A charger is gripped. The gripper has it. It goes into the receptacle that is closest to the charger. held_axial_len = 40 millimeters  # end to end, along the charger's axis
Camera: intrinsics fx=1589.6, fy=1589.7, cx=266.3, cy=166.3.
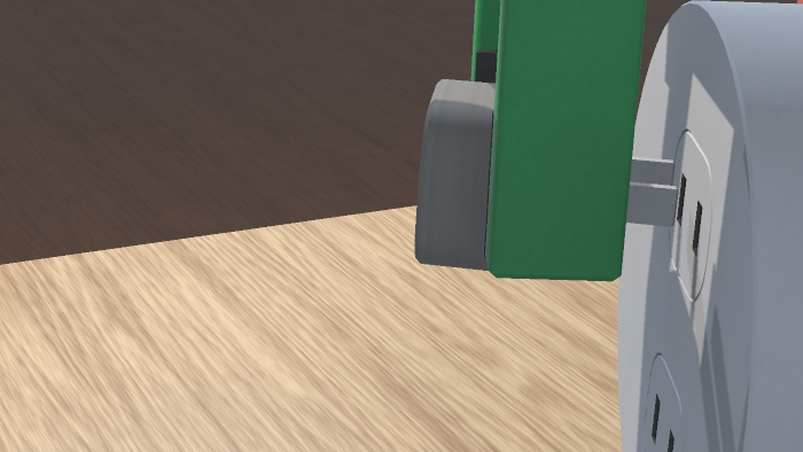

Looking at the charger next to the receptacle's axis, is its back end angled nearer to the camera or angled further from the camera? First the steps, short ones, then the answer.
If it were straight, the charger would be seen about 78° from end-on
It's seen about 86° from end-on
Its back end leans 86 - 78 = 8° further from the camera, so its tip points nearer to the camera
Answer: Further
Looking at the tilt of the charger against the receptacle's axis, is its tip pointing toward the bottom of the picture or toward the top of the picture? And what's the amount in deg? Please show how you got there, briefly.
Tip at (674, 193)
30 mm back along its center line: (486, 175)
If it were straight, that would be at (486, 185)
The difference has a component of 11.0 px toward the top of the picture
At about 6.17 px/mm, that's 11.0 / 6.17 = 1.8 mm
Its back end leans asin(1.8 / 30) = 3° that way, so its tip points toward the bottom of the picture
Answer: 3 degrees down
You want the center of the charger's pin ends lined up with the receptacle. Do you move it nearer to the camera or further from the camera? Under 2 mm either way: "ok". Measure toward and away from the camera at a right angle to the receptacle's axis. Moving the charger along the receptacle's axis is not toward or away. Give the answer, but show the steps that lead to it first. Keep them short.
Tip at (674, 193), receptacle at (689, 213)
Gap along the axis ≈ 2.5 mm
Pushed straight in, it lands at (690, 193)
Its miss has a component of 0.9 px nearer to the camera
Scale that way ≈ 1.4 px/mm
Offset = 0.9 / 1.4 = 0.6 mm
Answer: ok
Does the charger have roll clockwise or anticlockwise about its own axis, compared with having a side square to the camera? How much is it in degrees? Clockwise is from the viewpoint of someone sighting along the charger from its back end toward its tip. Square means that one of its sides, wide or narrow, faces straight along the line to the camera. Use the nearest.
19 degrees clockwise
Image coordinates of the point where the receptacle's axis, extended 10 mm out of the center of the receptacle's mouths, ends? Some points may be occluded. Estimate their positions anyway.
(626, 211)
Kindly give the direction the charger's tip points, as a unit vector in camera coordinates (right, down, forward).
[0.98, 0.10, -0.17]
